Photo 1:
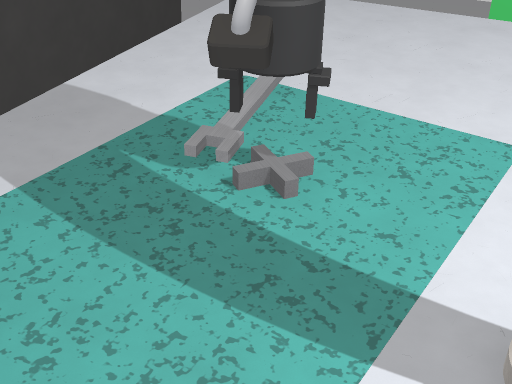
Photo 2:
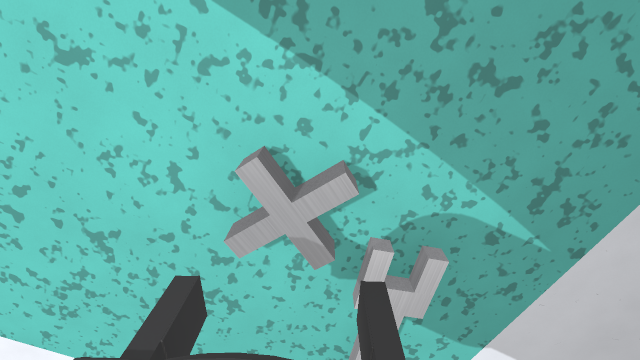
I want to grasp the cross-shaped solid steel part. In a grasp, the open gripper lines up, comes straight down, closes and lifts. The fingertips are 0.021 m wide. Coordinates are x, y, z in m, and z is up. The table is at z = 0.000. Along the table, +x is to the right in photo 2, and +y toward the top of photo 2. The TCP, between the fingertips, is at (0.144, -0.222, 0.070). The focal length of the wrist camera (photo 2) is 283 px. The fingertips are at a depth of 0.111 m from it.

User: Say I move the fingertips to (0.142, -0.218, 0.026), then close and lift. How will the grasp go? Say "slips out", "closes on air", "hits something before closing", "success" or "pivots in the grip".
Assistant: closes on air

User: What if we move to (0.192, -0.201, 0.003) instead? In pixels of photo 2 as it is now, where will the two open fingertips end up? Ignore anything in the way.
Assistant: (325, 178) and (431, 181)

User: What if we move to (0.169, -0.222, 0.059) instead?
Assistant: (271, 275) and (413, 280)
